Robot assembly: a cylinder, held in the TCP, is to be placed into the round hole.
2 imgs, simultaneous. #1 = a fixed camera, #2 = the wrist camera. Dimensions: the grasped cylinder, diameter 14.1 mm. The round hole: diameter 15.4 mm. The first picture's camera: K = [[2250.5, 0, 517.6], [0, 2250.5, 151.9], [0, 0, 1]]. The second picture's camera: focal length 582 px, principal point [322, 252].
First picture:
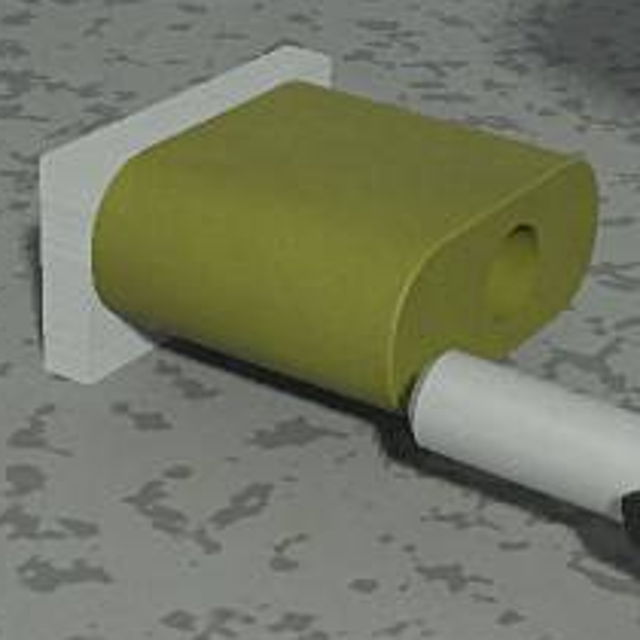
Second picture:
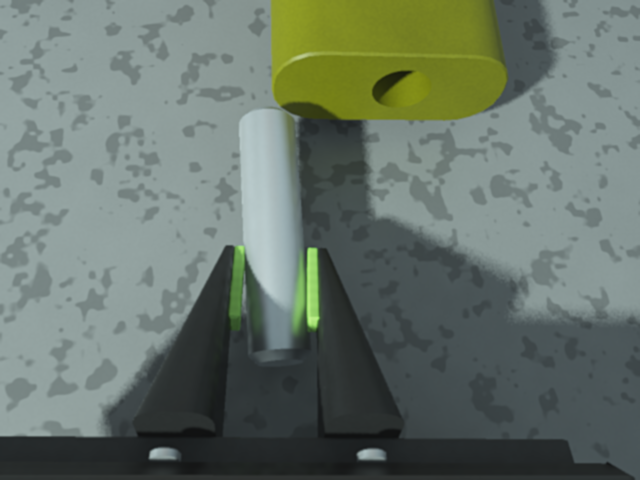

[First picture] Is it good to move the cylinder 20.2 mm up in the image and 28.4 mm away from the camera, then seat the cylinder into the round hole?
No. Tilt the cylinder's tail end 3° toward the camera, pivoting on its tip. Then make that move, and guide it straight in.
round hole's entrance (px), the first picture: [513, 273]
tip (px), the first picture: [427, 394]
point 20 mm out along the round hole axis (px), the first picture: [630, 309]
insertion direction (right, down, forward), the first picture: [-0.86, -0.24, 0.45]
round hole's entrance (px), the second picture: [401, 89]
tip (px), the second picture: [267, 117]
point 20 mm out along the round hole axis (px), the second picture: [409, 157]
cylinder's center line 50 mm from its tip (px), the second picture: [277, 310]
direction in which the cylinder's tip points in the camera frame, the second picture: [-0.08, -0.95, 0.32]
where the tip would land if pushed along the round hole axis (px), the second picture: [266, 94]
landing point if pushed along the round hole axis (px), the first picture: [385, 379]
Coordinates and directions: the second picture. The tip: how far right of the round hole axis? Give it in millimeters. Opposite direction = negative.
-34.8
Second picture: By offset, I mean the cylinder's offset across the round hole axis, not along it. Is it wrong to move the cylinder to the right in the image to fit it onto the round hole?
No
